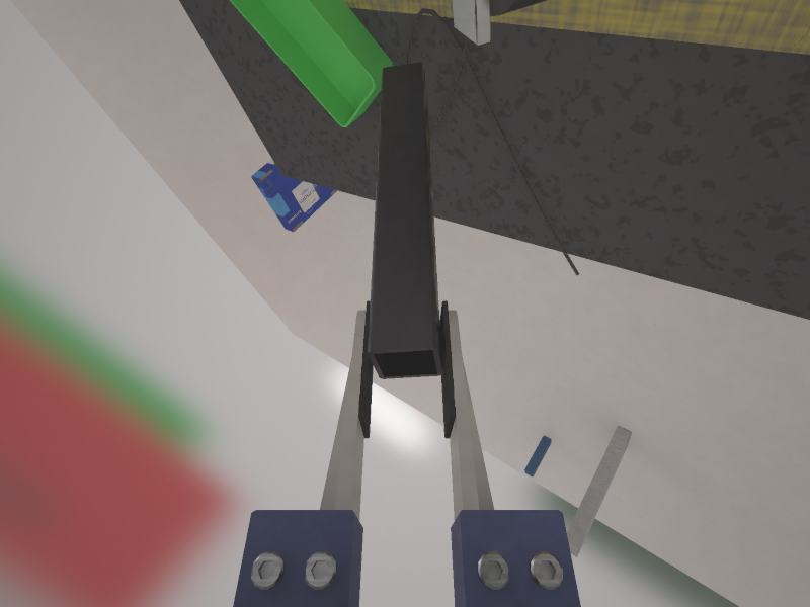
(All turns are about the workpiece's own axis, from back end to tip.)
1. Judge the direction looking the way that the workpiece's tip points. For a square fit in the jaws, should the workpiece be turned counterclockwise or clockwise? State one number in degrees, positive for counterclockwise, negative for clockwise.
-8
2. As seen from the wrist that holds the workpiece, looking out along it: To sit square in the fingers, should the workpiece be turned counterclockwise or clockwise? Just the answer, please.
clockwise
